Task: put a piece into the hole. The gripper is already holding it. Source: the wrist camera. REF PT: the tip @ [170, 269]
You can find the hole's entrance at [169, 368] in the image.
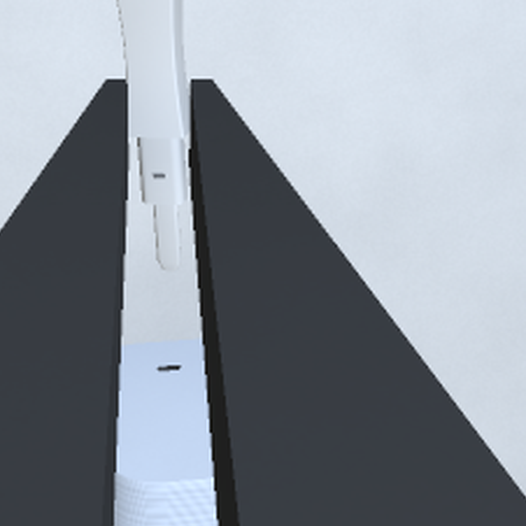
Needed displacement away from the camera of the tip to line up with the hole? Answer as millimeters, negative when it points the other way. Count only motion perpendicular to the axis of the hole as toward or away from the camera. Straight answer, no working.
15.1
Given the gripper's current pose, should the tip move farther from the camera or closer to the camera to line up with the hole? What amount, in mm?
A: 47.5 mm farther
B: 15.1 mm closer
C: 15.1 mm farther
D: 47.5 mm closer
C
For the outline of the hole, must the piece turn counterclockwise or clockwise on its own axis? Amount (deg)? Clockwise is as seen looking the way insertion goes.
Hard to tell from this view: somewhere between 14.0° clockwise and 30.0° counterclockwise. A closer look or another angle would help.
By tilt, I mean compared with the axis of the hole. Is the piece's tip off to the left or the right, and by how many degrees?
The right, 3.3°
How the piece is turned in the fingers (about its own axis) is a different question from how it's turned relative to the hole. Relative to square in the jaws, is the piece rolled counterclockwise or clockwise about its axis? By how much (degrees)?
Unclear from this view: probably between 51.0° clockwise and 7.0° clockwise. A closer look or another angle would help.
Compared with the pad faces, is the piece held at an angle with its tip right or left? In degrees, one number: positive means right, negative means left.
4.1
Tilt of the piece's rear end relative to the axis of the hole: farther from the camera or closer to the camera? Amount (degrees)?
Closer, 1.2°
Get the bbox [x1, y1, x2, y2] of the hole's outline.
[157, 365, 181, 371]
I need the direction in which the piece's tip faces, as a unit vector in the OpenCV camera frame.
[0.07, 0.97, 0.22]
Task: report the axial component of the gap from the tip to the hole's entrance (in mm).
28.3 mm
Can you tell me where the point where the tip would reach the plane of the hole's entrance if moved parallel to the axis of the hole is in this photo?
[171, 412]
